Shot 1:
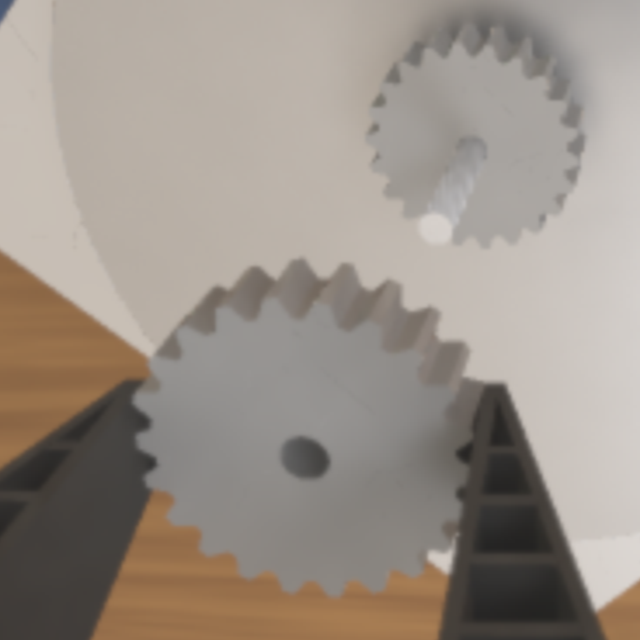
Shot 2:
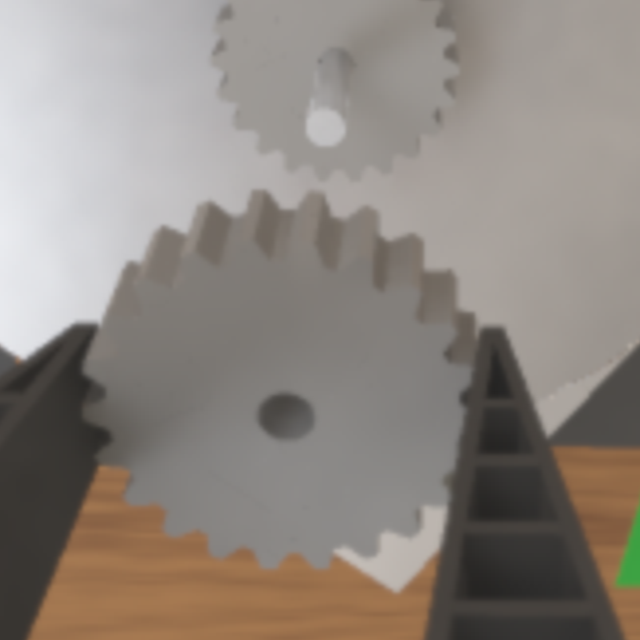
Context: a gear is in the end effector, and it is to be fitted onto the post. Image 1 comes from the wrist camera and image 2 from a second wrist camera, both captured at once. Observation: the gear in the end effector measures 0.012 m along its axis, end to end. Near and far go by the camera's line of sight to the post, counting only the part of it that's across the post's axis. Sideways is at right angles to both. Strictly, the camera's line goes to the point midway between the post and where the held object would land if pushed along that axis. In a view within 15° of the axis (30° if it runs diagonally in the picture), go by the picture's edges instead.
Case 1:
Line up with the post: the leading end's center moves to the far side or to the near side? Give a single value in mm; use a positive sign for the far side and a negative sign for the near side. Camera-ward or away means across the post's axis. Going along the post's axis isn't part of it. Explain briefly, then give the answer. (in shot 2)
Shot 2: leading end at (296, 359), post at (325, 128)
Shot 1: leading end at (329, 411), post at (435, 229)
Let g be the gap along the axis, d the offset away from shot 2's camera, and s the offset to the right in shot 2
s ≈ 1.2 mm
In shot 2 it looks 26.2 mm out along the axis: 0.31 g + 0.95 d - 0.01 s = 26.2
In shot 1 it looks 27.2 mm out along the axis: 0.48 g - 0.86 d + 0.18 s = 27.2
Solving: g = 66.7 mm, d = 5.8 mm
Answer: -5.8
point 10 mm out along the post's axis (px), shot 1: (423, 255)
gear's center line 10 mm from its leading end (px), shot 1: (308, 450)
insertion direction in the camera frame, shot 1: [0.10, -0.59, 0.80]
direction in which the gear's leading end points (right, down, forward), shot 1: [0.07, -0.52, 0.85]
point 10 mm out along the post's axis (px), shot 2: (321, 149)
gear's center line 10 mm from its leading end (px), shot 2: (287, 407)
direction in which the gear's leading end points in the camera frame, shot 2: [-0.09, -0.56, 0.83]
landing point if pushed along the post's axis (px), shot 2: (327, 166)
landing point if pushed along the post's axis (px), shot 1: (434, 196)
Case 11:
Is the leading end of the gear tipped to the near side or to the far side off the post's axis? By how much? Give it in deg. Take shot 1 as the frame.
5° to the far side
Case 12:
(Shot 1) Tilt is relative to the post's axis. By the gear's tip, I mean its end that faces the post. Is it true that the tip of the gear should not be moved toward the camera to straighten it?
No
